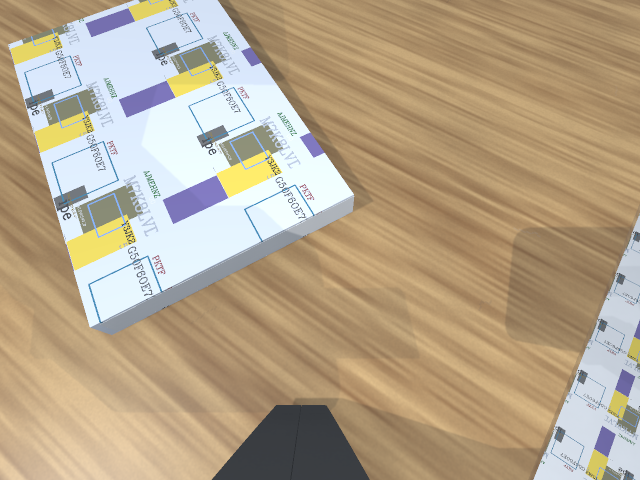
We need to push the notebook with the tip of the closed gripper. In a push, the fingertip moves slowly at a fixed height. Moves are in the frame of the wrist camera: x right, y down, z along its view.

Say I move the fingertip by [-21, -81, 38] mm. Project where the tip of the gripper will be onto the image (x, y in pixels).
[250, 144]

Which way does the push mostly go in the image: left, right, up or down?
up

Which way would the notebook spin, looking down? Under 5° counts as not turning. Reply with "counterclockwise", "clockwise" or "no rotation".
counterclockwise

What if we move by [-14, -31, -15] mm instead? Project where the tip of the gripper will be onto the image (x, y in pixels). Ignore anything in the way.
[237, 306]
